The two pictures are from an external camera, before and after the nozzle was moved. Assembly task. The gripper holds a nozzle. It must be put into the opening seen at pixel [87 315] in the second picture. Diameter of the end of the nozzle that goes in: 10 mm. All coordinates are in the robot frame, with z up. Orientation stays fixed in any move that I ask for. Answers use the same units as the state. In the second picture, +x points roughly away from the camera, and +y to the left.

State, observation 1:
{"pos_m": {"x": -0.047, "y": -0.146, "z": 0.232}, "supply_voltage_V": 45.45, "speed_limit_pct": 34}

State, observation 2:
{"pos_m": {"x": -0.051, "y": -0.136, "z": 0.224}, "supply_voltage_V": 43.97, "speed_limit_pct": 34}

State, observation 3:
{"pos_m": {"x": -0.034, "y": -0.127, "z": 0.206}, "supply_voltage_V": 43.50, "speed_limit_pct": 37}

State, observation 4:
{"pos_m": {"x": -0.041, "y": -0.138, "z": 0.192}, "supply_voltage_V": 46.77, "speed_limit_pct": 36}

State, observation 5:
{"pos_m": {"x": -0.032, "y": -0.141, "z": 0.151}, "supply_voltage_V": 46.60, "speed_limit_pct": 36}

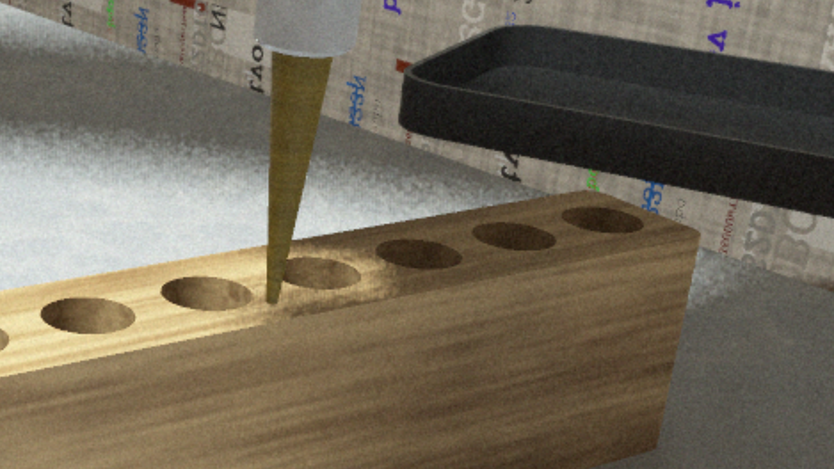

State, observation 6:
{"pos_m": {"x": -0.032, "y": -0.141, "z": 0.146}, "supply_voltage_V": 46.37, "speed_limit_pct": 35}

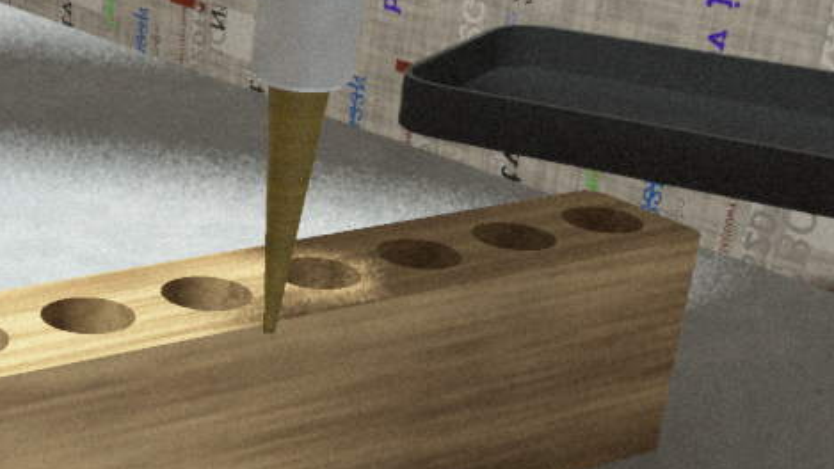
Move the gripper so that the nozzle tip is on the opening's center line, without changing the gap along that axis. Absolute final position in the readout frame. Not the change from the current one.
{"x": -0.025, "y": -0.110, "z": 0.146}
